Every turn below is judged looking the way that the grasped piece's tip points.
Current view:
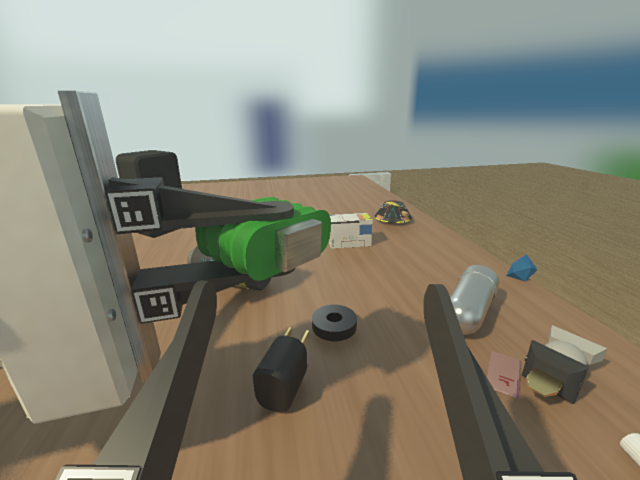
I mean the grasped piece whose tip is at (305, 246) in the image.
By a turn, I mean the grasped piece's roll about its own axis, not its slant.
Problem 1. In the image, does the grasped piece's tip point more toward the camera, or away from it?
toward
